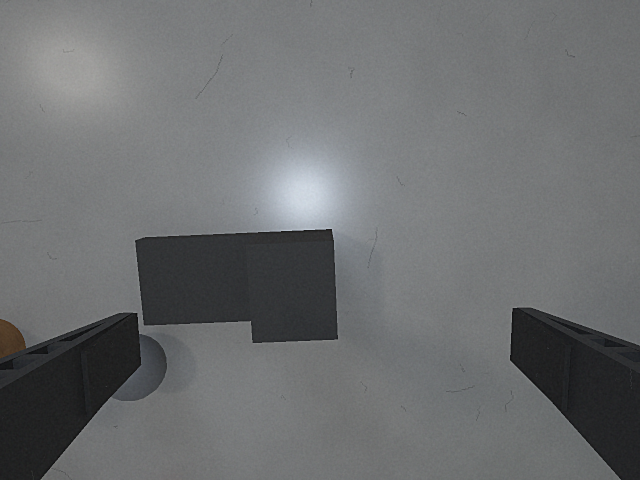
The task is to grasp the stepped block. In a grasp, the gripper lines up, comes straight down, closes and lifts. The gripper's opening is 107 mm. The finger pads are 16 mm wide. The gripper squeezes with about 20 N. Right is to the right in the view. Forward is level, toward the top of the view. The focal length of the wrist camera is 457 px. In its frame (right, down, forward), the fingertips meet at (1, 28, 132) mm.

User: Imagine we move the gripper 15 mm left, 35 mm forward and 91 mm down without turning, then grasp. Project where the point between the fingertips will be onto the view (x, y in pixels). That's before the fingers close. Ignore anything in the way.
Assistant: (291, 198)

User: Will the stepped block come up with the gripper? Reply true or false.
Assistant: false

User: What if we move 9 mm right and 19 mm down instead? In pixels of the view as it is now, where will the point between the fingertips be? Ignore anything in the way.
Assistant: (352, 316)

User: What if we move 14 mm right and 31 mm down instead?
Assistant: (364, 305)

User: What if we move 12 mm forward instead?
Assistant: (324, 294)

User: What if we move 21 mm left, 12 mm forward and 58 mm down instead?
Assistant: (273, 258)

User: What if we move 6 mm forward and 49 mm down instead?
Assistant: (324, 279)

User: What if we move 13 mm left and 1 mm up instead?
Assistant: (281, 337)

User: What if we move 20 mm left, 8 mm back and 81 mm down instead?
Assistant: (280, 291)
